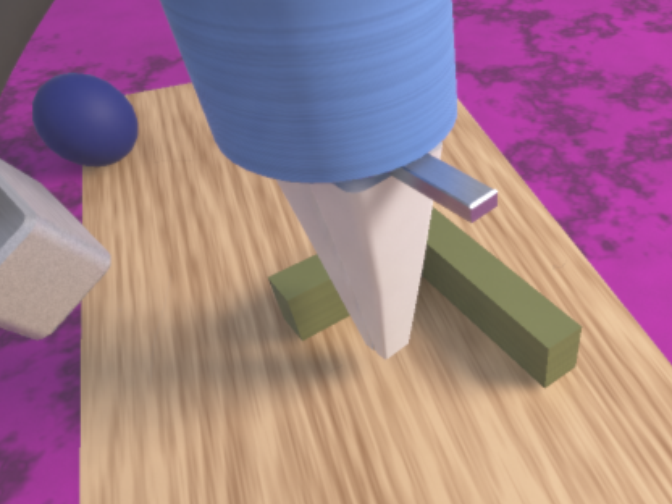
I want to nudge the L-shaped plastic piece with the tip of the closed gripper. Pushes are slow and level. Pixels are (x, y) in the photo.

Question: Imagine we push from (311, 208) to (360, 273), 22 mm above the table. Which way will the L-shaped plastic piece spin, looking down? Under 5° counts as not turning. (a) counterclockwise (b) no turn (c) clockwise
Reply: a
